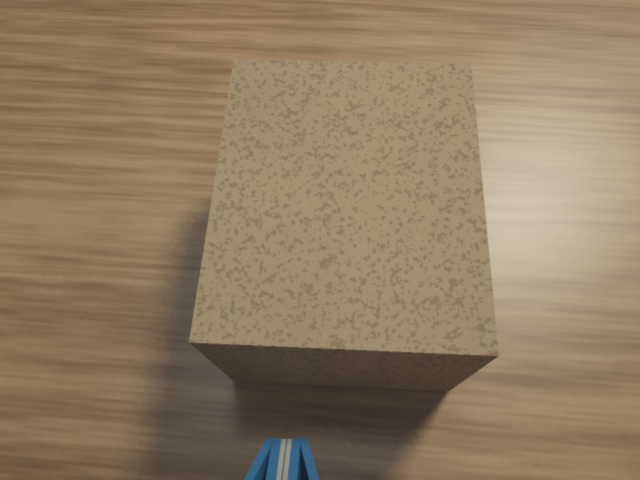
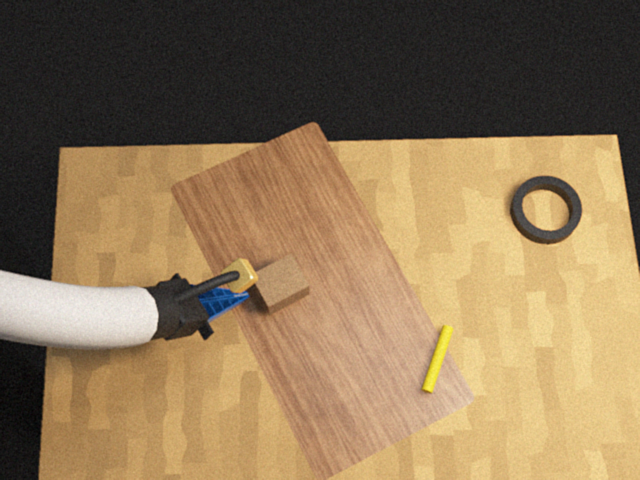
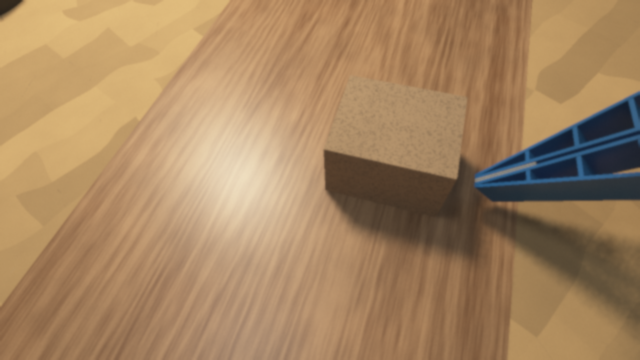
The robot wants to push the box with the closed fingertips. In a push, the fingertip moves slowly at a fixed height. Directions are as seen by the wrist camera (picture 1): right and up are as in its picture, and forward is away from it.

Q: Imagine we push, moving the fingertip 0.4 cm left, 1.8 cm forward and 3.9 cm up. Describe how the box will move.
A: It slides, and turns clockwise by about 20° (seen from above).

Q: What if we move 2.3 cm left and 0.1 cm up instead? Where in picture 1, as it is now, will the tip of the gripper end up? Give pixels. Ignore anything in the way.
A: (177, 471)
